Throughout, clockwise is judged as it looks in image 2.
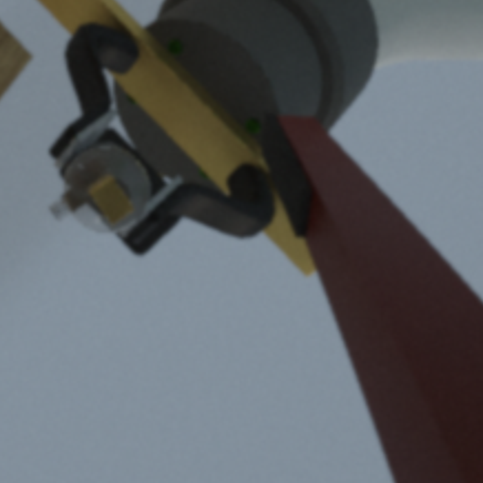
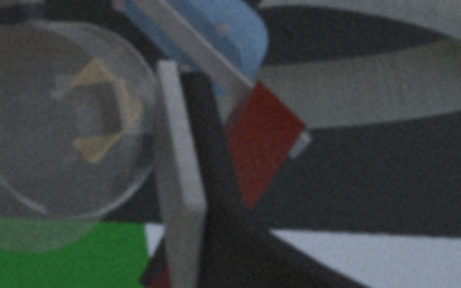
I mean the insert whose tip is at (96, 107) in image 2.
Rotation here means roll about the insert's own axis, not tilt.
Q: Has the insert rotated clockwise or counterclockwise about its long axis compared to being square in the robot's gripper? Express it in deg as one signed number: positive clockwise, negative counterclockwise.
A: -8
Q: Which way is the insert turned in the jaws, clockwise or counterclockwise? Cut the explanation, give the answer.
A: Counterclockwise
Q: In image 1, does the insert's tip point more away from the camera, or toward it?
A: Toward
